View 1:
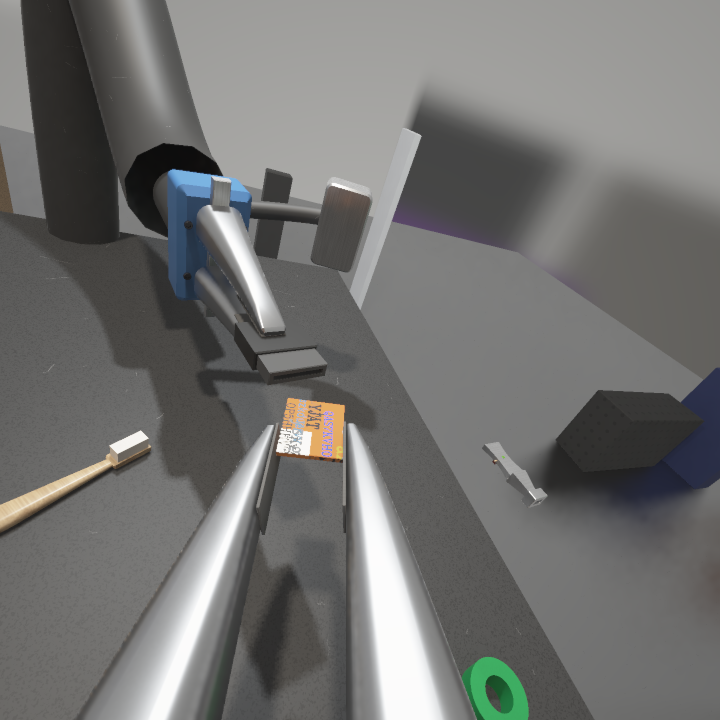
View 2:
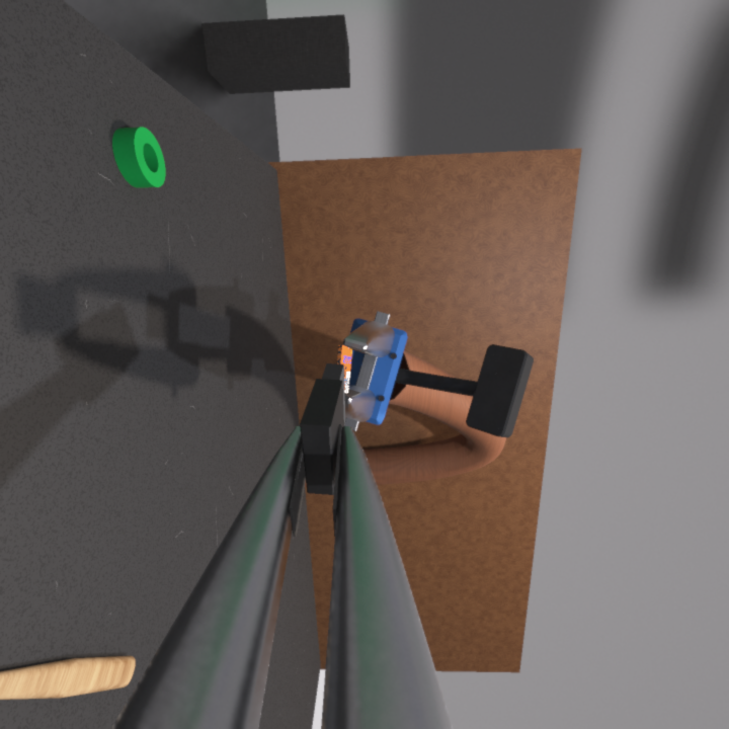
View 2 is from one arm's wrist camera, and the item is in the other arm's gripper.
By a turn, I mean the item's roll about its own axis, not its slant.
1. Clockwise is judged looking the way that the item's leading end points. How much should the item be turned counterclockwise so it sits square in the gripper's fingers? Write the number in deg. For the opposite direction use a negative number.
+10
